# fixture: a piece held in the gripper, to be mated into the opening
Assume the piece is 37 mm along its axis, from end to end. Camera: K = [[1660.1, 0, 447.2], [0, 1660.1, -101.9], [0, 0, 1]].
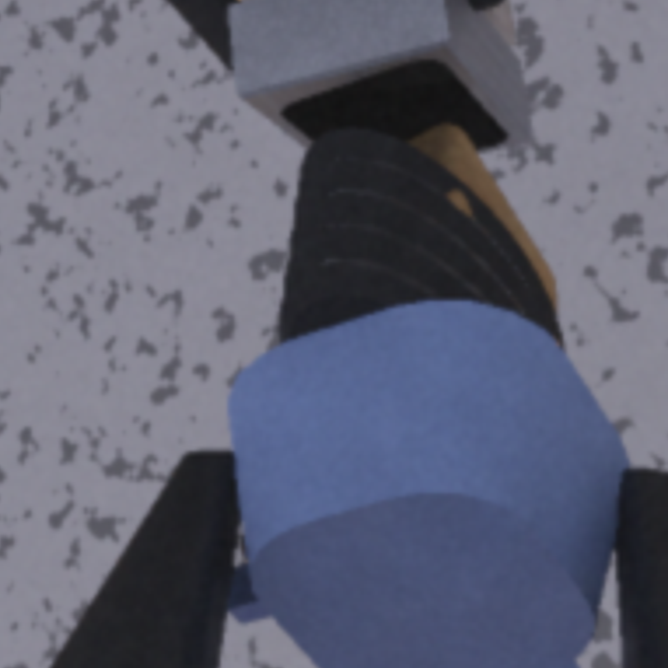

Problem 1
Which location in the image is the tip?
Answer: (439, 224)

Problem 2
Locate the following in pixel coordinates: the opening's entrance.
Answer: (395, 122)

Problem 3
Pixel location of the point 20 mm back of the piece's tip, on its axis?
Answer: (432, 407)

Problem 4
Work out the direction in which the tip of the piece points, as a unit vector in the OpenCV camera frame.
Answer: [0.03, -0.56, 0.83]

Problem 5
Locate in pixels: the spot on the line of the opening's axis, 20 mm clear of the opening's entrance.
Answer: (427, 355)

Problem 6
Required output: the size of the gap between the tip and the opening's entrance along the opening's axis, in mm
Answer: 6.6

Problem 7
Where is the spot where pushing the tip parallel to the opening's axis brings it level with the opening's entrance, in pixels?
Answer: (429, 155)

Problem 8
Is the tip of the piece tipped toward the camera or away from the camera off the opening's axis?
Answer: Away

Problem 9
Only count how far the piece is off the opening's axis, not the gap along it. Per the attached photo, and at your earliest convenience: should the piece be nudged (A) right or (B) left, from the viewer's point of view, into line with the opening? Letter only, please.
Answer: B

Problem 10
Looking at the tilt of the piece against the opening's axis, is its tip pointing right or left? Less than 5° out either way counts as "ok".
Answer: Right

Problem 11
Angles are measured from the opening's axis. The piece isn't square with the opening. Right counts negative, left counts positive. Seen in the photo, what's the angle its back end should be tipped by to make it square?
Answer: -8°

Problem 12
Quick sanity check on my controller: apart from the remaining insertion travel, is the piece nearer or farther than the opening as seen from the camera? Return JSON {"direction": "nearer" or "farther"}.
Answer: {"direction": "farther"}

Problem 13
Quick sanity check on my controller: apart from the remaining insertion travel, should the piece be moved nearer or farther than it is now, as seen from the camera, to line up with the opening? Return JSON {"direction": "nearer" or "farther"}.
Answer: {"direction": "nearer"}

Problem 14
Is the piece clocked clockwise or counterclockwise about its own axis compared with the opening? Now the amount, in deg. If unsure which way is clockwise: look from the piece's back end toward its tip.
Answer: 7° counterclockwise

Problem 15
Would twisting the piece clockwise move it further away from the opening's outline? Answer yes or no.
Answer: No

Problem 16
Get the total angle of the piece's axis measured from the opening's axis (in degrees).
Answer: 29
